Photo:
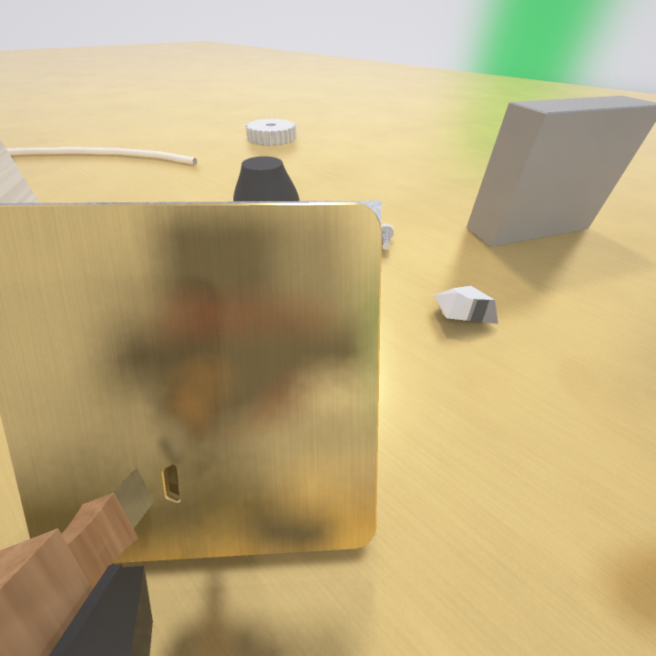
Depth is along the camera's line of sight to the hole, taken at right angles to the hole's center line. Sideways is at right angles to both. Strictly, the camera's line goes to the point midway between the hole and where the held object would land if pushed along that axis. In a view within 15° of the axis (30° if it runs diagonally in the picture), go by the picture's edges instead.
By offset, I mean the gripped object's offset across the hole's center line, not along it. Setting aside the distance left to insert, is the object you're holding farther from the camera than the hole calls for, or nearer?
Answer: Nearer
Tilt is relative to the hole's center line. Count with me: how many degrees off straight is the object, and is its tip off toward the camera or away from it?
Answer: 3 degrees, away from the camera.
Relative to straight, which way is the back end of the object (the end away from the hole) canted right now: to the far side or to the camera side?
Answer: Camera side
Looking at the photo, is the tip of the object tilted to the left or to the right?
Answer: To the right.
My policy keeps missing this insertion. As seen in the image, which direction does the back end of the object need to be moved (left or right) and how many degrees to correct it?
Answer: Right, 3 degrees
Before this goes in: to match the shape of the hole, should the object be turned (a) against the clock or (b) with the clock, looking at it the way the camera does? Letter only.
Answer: b
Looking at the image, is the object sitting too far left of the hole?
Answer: Yes
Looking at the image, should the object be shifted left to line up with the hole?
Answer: No
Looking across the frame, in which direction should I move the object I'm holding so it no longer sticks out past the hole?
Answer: To the right.
